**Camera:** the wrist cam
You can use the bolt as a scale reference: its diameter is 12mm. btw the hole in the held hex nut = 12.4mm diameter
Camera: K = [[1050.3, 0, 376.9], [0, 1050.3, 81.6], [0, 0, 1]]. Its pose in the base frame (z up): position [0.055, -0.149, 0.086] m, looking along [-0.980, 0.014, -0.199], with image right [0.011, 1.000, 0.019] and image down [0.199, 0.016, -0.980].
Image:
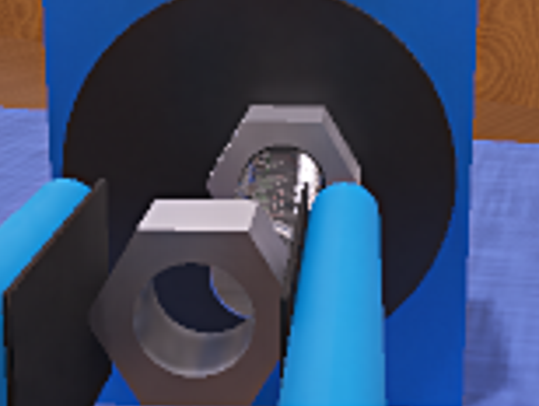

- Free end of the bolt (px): (260, 273)
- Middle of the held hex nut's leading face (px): (208, 281)
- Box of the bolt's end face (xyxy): [209, 225, 310, 320]
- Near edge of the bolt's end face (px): (275, 227)
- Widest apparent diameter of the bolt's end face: 102 px
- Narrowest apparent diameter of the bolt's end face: 95 px
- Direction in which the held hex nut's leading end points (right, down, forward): [-0.01, -0.20, 0.98]
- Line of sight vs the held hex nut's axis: 24 degrees
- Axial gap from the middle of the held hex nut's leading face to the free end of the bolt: 1.7 mm
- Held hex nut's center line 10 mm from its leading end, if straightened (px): (194, 319)
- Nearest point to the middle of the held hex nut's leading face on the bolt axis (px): (258, 279)
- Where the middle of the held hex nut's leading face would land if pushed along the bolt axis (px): (210, 275)

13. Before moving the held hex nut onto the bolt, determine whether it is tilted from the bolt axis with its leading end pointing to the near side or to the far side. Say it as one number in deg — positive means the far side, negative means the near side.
0

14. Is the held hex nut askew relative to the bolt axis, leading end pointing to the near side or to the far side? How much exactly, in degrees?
0 degrees

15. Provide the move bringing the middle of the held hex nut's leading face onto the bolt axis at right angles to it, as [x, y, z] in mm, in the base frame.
[0.0, 5.5, 0.3]

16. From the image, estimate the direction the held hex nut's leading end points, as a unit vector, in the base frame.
[-1.00, 0.00, 0.00]

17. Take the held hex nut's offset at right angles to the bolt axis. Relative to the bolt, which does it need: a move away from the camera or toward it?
toward

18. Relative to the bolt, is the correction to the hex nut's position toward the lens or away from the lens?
Toward the lens

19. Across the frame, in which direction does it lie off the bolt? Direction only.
left

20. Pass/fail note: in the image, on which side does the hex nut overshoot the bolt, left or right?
Left

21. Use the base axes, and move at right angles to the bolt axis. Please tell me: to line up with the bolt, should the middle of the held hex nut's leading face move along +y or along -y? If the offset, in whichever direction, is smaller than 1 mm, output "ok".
+y

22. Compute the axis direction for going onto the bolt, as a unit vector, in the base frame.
[-1.00, 0.00, 0.00]
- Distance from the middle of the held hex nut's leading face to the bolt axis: 5.5 mm
